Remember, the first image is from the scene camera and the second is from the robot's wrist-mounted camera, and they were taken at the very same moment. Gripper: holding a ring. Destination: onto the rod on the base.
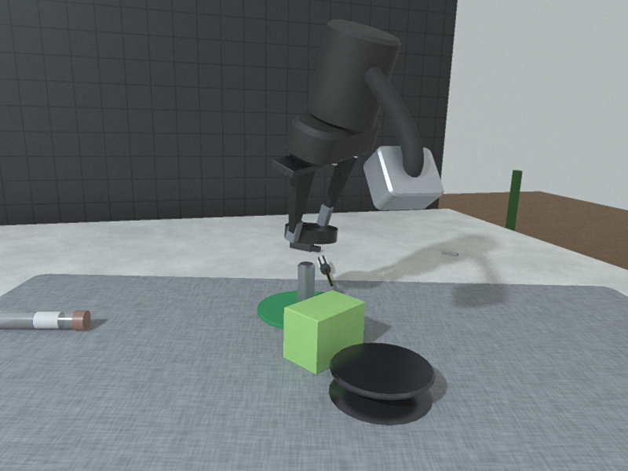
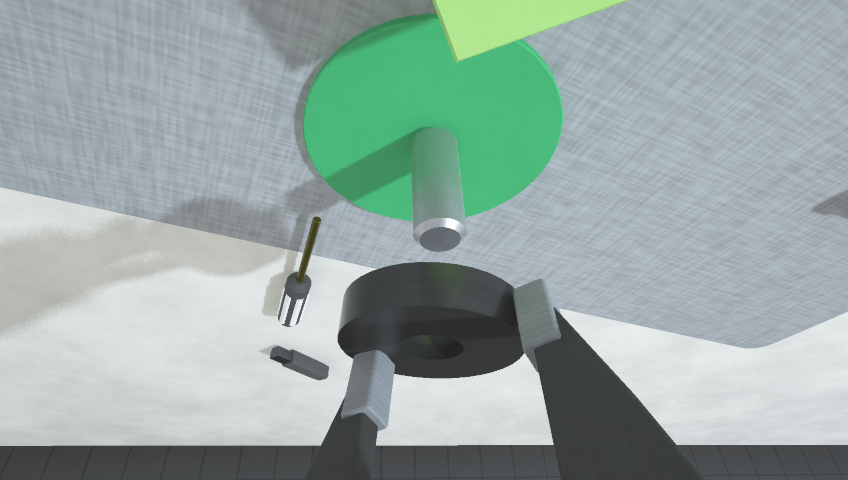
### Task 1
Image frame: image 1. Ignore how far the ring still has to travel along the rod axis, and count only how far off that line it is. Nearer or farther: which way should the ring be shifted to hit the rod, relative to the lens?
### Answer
Nearer
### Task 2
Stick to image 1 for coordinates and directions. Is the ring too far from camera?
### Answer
Yes
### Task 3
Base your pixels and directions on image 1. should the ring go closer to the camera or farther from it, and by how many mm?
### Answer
closer to the camera, 1.2 mm
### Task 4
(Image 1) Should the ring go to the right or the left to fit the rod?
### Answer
It should go to the left.
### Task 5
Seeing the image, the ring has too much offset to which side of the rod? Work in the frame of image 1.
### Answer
The right
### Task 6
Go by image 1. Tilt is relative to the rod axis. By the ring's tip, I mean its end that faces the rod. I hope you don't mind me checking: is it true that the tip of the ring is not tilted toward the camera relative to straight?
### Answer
No
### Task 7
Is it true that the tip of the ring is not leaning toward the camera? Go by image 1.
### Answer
No
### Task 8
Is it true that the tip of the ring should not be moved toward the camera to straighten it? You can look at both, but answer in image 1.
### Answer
Yes
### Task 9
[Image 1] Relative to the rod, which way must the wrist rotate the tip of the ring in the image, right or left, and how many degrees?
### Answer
Right, 3.0 degrees
